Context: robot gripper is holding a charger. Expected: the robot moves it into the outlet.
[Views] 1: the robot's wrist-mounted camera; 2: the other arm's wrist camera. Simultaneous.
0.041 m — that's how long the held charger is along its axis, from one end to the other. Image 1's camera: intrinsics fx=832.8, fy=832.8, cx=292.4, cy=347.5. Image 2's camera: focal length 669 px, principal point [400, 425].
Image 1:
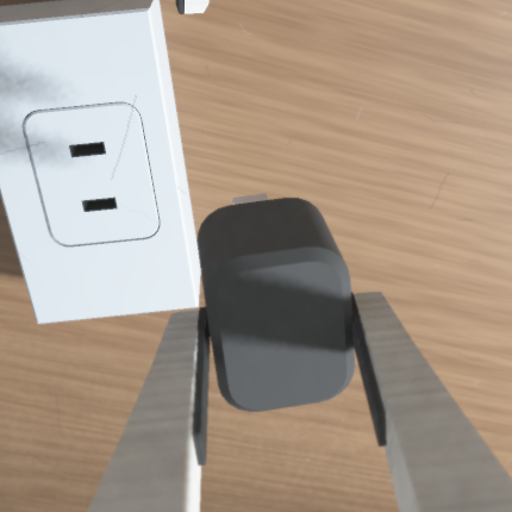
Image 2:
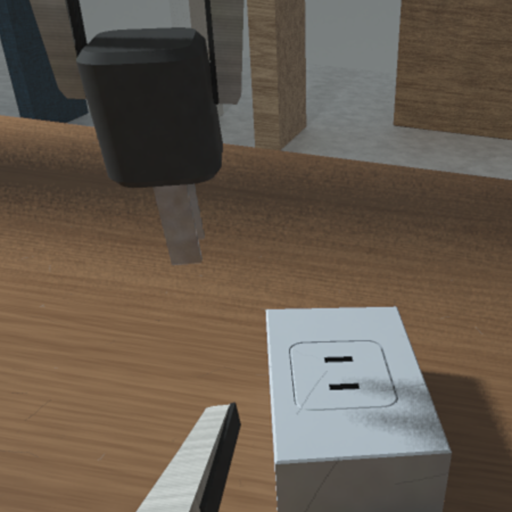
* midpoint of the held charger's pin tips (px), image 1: [253, 230]
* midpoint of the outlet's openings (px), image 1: [93, 177]
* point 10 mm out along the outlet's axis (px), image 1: [87, 194]
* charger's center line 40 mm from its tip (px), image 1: [283, 335]
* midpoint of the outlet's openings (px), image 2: [341, 372]
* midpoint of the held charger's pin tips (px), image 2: [189, 251]
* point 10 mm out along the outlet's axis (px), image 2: [342, 339]
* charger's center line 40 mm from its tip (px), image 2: [144, 45]
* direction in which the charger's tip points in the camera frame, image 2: [0.01, 0.78, 0.63]
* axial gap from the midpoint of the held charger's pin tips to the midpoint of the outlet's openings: 32.3 mm
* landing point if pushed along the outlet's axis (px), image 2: [204, 373]
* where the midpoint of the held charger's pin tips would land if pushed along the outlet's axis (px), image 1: [249, 171]
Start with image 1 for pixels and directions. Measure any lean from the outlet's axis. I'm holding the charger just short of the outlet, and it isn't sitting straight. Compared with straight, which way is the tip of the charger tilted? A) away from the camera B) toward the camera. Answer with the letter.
A
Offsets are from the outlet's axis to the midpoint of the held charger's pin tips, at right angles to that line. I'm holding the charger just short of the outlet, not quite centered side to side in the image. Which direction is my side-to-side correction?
Leftward.
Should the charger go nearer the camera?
No
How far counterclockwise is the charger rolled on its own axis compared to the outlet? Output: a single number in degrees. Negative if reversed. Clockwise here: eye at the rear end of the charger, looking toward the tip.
0
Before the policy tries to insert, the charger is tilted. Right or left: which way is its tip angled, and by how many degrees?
Left, 5 degrees
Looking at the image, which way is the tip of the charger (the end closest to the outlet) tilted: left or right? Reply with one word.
left
